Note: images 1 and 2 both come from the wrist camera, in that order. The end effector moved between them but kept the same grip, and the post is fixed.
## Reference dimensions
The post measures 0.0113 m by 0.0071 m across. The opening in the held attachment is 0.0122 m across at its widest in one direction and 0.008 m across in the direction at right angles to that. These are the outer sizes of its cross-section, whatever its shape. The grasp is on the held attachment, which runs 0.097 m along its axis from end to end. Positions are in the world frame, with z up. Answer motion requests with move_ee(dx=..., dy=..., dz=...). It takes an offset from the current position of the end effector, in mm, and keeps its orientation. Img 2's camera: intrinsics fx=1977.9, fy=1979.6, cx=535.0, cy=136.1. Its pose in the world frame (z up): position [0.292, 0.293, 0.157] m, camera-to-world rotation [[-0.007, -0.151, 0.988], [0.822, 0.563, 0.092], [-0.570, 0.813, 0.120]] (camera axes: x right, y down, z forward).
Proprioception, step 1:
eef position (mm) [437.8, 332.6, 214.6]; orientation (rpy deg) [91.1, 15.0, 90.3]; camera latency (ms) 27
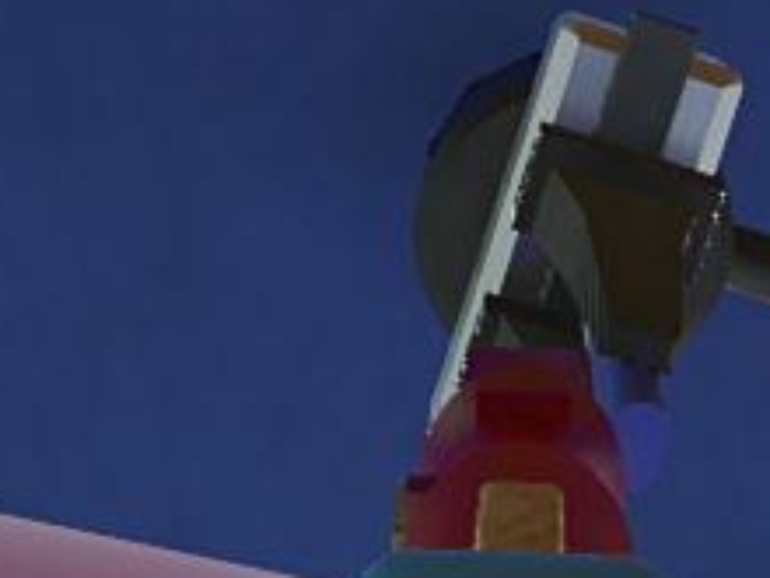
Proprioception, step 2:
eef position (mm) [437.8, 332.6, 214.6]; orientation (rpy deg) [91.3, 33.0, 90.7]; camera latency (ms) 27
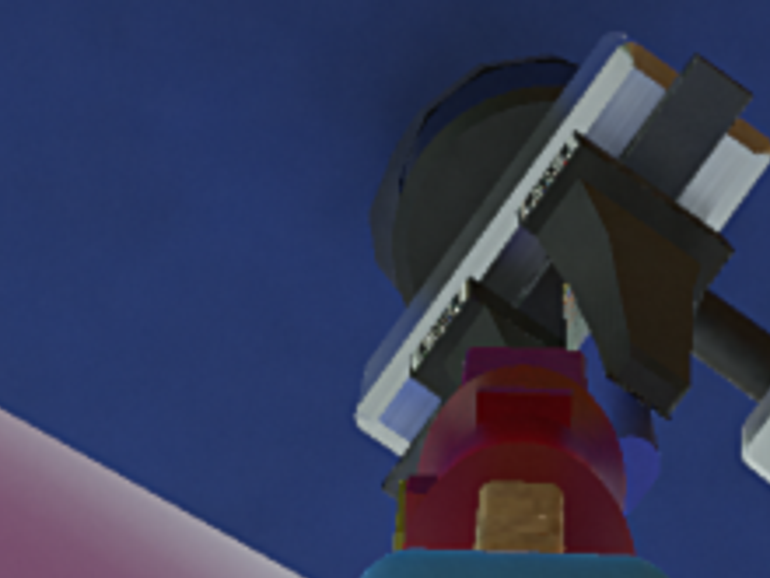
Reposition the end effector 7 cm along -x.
move_ee(dx=-70.0, dy=0.0, dz=0.0)
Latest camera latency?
27 ms
